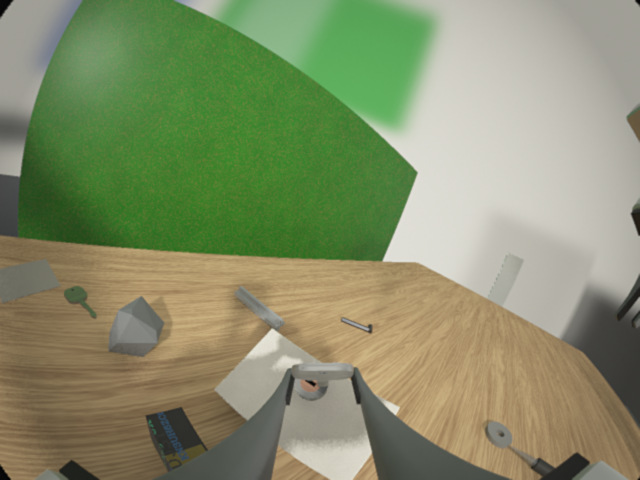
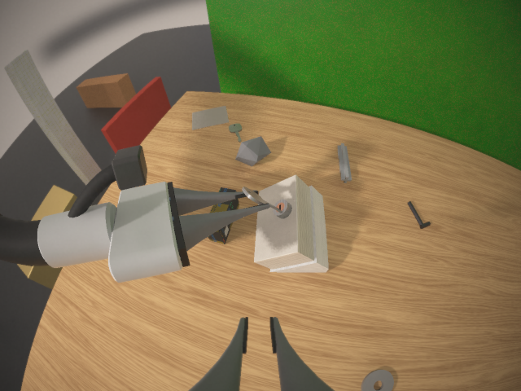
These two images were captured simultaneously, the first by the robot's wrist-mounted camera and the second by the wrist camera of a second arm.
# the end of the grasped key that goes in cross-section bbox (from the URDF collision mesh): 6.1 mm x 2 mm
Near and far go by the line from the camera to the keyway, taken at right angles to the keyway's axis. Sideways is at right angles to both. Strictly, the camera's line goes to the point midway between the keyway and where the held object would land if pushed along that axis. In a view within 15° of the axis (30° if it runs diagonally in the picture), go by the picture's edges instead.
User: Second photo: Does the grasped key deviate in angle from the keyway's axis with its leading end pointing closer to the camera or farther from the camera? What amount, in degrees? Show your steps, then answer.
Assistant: Leading end at [281, 212]
50 mm back along its center line: [248, 193]
If it were straight, that would be at [251, 190]
The difference has a component of 0.6 px farther from the camera
At about 0.59 px/mm, that's 0.6 / 0.59 = 1.0 mm
Its tail end leans asin(1.0 / 50) = 1° that way, so its leading end points closer to the camera
Answer: 1° closer
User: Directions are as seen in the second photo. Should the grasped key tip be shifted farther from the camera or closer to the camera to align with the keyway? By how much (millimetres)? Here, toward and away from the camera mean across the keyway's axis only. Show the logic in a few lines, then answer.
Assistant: The second photo: leading end at [281, 212], keyway at [280, 207]
The first photo: leading end at [323, 385], keyway at [310, 382]
Let g be the gap along the axis, d the offset away from the second photo's camera, and s the offset downward in the second photo
s ≈ 3.1 mm
In the second photo it looks -4.5 mm out along the axis: 0.73 g + 0.68 d - 0.01 s = -4.5
In the first photo it looks 6.7 mm across the axis (right is positive): -1.0 d - 0.05 s = 6.7
Solving: g = 0.3 mm, d = -6.9 mm
Answer: 6.9 mm farther
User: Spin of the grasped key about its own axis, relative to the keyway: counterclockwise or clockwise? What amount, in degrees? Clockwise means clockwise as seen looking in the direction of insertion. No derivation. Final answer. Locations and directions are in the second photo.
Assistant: 36° counterclockwise
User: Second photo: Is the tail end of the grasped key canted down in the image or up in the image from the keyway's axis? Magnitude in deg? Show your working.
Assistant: Leading end at [281, 212]
50 mm back along its center line: [248, 193]
If it were straight, that would be at [251, 190]
The difference has a component of 4.0 px down in the image
At about 1.03 px/mm, that's 4.0 / 1.03 = 3.9 mm
Its tail end leans asin(3.9 / 50) = 4° that way, so its leading end points up in the image
Answer: 4° down
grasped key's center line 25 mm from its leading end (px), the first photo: [322, 379]
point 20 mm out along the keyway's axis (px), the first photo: [308, 373]
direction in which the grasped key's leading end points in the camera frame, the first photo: [0.00, 0.66, 0.75]
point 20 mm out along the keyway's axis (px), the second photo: [268, 199]
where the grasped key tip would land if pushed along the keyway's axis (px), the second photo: [281, 212]
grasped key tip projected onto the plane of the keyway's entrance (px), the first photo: [323, 385]
